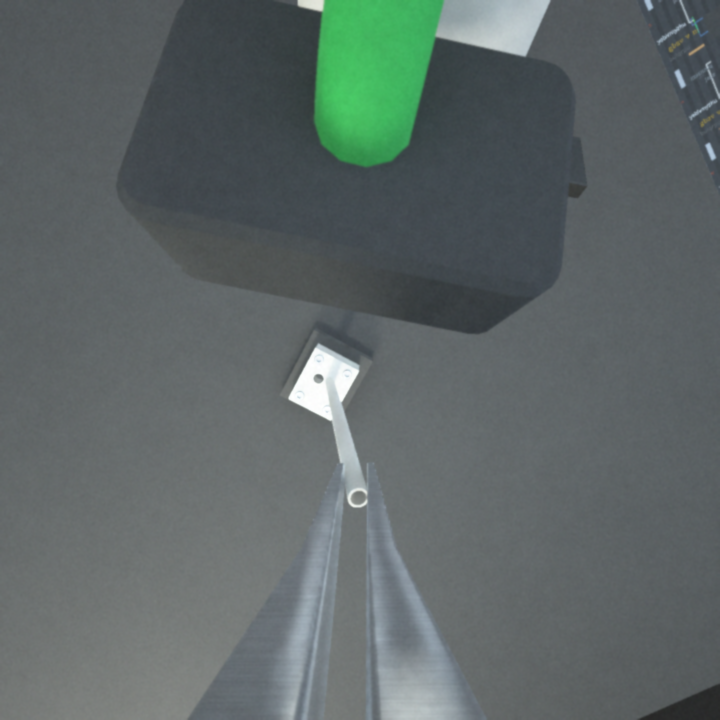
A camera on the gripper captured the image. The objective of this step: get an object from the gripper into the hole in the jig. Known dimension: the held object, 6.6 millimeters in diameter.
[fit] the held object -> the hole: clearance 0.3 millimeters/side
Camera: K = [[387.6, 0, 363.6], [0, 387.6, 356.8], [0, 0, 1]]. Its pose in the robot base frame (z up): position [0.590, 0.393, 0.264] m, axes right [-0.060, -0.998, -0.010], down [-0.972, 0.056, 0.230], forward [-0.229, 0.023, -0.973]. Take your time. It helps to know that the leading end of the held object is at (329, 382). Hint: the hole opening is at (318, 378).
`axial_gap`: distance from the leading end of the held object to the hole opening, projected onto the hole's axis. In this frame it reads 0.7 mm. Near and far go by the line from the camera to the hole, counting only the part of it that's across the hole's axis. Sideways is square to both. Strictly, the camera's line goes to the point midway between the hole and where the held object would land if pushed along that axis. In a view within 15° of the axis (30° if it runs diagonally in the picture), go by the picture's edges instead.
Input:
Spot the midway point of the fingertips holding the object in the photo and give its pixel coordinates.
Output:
(356, 472)

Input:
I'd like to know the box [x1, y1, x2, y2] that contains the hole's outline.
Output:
[313, 373, 323, 383]

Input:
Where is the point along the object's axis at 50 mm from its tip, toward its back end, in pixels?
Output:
(336, 407)

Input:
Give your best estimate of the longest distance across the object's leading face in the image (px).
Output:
10 px

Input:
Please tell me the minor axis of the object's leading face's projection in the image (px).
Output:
10 px

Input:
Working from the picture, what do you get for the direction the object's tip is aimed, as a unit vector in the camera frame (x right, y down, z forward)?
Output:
[-0.15, -0.21, 0.97]

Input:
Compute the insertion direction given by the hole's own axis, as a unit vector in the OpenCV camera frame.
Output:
[0.01, -0.23, 0.97]

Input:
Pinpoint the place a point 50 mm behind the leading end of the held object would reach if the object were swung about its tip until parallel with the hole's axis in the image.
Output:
(320, 410)

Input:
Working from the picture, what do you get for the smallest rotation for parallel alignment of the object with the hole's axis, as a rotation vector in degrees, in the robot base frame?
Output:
[-9, -1, 0]

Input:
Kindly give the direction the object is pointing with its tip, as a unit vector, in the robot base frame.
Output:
[-0.01, 0.16, -0.99]

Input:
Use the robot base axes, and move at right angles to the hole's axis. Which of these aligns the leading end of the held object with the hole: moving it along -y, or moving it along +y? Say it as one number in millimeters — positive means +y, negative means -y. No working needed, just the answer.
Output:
7.2

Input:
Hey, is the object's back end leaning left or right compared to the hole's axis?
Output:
right

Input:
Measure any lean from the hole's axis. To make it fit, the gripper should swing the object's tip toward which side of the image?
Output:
Right

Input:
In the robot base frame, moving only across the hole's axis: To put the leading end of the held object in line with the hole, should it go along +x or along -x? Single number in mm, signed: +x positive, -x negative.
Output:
2.4

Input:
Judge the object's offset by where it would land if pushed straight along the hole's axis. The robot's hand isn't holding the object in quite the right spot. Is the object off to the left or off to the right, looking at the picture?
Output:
It's off to the right.

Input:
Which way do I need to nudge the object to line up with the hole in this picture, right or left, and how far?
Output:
Left, 7.5 mm

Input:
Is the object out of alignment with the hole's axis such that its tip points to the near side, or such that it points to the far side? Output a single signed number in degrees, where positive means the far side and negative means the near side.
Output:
4.5

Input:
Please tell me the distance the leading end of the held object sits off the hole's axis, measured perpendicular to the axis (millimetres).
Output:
7.6 mm
